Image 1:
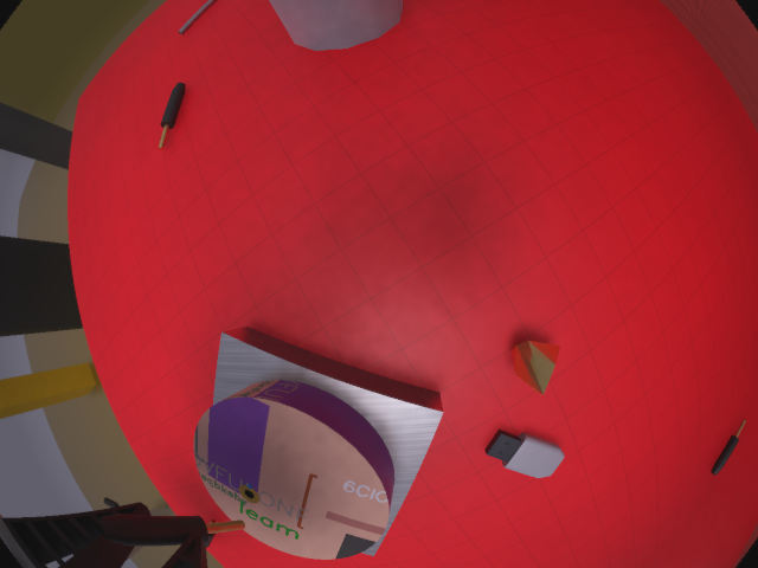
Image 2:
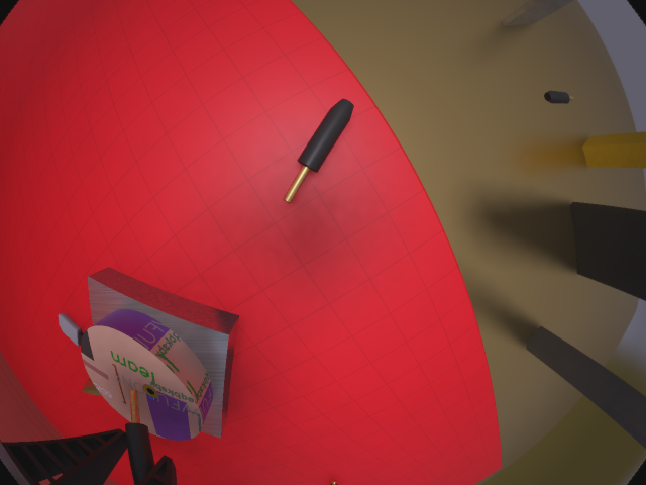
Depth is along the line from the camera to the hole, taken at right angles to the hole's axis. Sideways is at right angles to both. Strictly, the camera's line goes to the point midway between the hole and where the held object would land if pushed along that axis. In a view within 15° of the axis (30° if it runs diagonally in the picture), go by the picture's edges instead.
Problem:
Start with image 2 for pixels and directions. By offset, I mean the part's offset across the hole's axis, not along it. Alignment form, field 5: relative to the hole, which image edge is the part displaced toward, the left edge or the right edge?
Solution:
Left edge
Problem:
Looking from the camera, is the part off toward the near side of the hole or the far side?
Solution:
Near side
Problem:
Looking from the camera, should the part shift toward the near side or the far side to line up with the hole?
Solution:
Far side
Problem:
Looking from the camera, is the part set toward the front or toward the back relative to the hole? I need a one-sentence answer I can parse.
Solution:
It is set toward the front.
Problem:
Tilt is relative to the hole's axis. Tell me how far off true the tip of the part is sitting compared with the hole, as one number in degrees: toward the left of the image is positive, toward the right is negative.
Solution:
33°
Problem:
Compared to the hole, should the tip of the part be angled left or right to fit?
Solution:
Right.
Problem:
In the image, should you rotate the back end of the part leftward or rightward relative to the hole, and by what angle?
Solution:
Leftward, 33°
